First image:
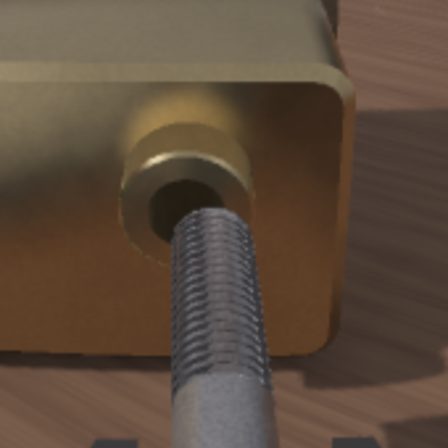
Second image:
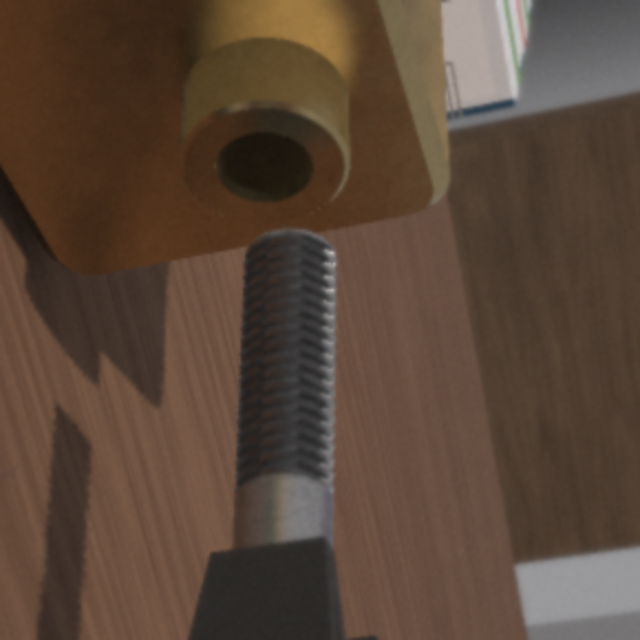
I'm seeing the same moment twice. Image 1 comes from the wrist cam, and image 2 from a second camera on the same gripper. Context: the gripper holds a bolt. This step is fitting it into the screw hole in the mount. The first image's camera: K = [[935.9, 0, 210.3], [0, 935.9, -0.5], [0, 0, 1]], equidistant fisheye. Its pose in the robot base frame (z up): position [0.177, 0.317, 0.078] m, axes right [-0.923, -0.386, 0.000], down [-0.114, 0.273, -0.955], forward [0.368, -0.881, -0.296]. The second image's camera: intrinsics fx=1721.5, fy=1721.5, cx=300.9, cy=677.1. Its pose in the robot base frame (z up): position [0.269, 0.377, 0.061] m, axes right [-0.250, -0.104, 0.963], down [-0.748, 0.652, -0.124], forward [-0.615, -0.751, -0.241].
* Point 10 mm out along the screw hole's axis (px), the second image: (263, 260)
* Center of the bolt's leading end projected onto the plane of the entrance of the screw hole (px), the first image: (211, 201)
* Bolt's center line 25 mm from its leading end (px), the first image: (224, 423)
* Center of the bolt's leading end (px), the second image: (290, 257)
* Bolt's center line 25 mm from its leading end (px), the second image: (283, 517)
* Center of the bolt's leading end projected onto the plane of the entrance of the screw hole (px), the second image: (291, 186)
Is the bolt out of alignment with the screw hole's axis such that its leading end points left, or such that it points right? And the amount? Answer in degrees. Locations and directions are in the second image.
Right, 1.1°
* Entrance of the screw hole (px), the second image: (264, 168)
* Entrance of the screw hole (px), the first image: (186, 214)
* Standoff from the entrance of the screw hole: 8 mm
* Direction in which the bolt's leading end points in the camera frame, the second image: [0.02, -0.91, 0.42]
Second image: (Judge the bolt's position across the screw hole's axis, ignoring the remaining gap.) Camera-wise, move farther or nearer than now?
Nearer
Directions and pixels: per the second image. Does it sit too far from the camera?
Yes.
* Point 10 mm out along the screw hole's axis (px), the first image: (184, 266)
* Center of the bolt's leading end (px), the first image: (211, 240)
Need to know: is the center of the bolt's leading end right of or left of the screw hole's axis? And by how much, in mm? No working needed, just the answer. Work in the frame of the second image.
Right, 2 mm
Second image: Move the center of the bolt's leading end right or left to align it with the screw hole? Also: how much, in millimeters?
Left, 2 mm
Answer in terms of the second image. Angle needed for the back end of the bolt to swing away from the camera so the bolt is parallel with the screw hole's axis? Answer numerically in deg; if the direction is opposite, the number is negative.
-2.4
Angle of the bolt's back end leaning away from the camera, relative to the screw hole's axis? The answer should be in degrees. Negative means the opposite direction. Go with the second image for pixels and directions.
2.4
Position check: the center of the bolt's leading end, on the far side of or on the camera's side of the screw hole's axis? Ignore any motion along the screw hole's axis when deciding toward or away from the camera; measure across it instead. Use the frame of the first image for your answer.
Camera's side
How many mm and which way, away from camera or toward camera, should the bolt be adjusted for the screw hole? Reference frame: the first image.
2 mm away from the camera.
